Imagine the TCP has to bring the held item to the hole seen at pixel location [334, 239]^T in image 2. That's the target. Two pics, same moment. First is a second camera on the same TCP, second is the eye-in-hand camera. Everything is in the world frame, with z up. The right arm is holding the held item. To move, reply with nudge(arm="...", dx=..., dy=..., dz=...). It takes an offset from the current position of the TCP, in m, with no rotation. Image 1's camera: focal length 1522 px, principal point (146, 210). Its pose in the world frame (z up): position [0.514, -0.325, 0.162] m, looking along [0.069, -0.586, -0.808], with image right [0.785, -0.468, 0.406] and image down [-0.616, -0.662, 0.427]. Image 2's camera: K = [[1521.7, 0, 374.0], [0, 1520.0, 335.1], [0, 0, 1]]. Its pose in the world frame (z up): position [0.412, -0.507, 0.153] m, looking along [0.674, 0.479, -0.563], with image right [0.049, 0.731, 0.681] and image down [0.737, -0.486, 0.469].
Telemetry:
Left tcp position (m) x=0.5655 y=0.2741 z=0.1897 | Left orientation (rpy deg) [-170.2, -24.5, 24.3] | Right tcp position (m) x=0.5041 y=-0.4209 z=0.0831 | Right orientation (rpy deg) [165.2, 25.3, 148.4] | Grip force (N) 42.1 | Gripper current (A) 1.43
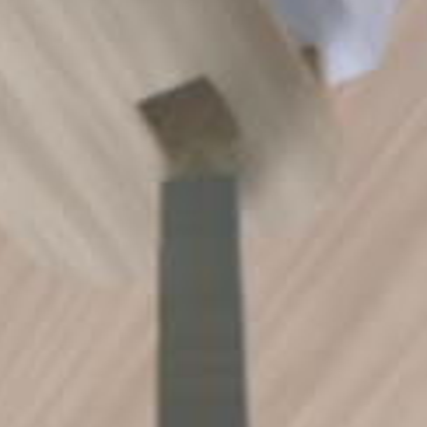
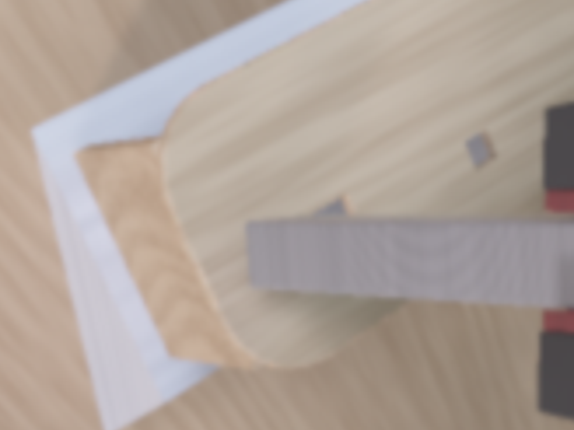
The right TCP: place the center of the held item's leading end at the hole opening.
nudge(arm="right", dx=0.0038, dy=0.0096, dz=-0.0003)
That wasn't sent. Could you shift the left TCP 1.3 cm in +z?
nudge(arm="left", dx=0.0000, dy=0.0000, dz=0.0130)
